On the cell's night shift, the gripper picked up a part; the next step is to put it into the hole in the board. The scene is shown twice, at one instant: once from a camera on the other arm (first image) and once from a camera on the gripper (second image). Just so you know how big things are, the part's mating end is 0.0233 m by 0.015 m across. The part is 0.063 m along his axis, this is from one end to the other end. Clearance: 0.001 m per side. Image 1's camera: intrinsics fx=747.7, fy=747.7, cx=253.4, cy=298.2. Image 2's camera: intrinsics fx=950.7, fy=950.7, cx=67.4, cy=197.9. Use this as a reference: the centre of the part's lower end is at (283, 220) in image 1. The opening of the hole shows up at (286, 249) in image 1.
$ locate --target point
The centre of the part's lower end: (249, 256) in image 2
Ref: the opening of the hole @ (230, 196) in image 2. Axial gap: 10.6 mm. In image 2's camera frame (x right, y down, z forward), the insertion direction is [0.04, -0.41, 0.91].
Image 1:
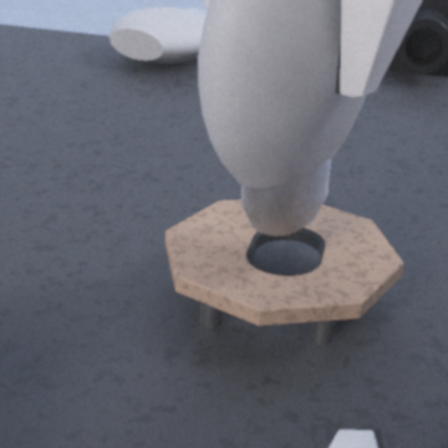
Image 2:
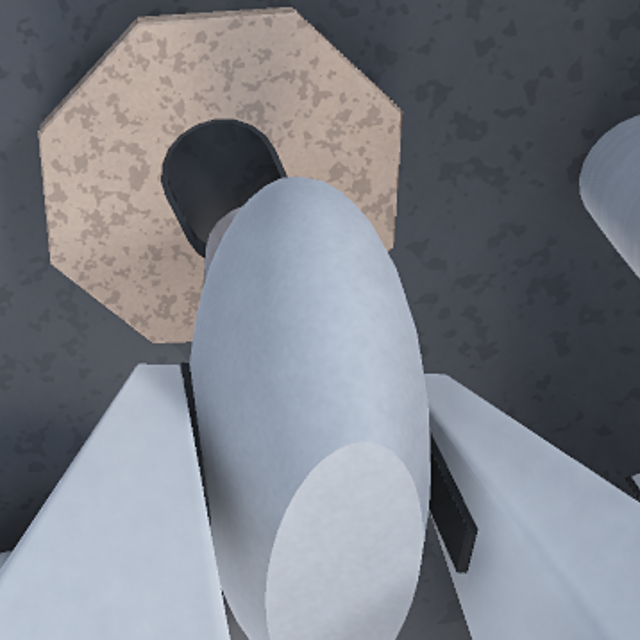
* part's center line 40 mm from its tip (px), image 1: (296, 47)
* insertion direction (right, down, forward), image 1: [-0.05, 0.84, 0.53]
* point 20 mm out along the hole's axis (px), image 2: (247, 253)
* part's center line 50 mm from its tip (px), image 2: (314, 479)
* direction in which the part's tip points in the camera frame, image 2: [0.04, -0.41, 0.91]
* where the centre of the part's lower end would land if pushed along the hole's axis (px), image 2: (240, 226)
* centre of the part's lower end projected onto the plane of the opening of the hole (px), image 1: (280, 259)

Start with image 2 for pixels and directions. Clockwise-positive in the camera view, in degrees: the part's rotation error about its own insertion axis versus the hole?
27.7°

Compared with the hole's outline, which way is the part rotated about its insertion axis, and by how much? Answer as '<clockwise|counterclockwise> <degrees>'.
clockwise 27.7

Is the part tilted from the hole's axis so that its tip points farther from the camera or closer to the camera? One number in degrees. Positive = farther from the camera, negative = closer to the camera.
-0.3

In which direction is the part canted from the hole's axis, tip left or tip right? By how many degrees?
0.0°

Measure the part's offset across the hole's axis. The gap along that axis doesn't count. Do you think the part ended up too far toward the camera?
No

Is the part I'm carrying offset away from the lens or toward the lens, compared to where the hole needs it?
It's offset away from the lens.

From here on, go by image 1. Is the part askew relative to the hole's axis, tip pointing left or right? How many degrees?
right, 0.1°
